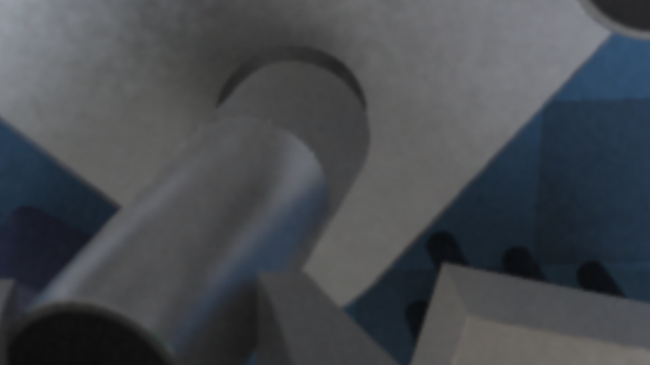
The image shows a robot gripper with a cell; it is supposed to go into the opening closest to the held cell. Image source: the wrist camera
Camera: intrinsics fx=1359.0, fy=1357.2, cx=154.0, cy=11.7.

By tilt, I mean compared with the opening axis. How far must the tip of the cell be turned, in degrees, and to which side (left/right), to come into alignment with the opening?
21 degrees, left
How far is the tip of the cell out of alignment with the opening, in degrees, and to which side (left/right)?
21 degrees, right
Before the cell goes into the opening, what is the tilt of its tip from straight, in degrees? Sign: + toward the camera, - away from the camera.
-8°
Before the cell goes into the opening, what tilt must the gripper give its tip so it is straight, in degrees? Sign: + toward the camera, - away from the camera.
+8°
